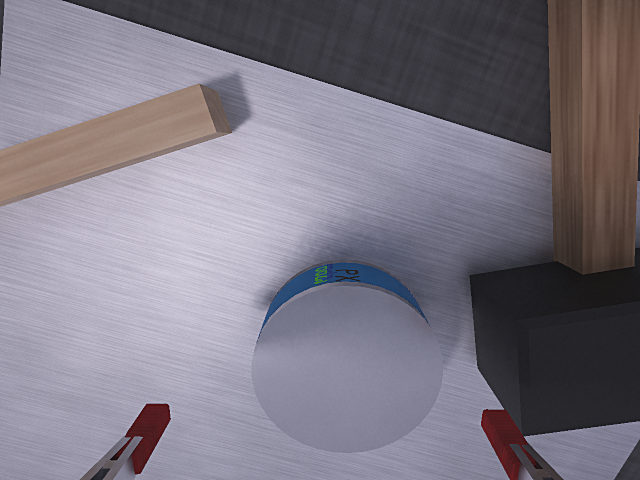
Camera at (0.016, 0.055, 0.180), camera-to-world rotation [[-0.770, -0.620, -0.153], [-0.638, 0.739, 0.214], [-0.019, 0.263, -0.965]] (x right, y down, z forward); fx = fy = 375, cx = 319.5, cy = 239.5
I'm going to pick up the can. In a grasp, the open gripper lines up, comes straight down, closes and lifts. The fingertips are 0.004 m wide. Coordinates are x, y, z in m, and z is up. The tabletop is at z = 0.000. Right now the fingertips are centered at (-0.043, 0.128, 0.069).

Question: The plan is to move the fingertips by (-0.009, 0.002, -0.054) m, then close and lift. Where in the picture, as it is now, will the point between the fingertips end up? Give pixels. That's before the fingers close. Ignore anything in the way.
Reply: (336, 350)

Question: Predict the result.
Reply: It's held firmly, and lifts cleanly.

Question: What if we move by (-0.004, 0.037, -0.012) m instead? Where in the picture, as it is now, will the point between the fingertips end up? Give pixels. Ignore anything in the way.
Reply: (272, 457)

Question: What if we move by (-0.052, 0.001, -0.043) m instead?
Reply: (406, 410)

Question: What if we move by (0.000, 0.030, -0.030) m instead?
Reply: (281, 409)

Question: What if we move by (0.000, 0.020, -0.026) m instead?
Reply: (296, 400)

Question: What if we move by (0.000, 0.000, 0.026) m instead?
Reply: (324, 479)

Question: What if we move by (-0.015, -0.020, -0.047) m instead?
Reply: (377, 333)

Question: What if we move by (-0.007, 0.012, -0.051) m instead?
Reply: (321, 364)
